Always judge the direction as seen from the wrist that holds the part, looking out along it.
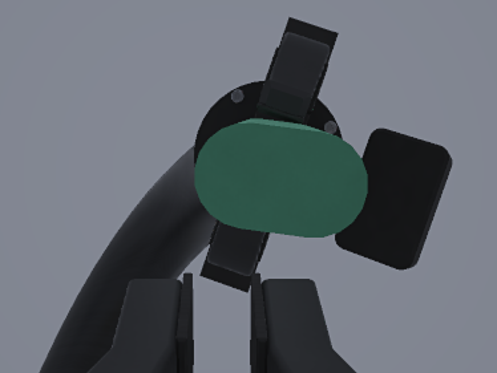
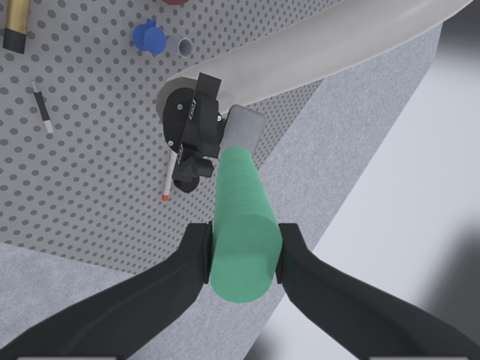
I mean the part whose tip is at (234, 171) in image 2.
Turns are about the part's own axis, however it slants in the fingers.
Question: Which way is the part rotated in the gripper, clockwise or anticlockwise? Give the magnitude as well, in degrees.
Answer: 11.5 deg clockwise
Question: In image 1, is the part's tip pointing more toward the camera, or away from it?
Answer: Toward
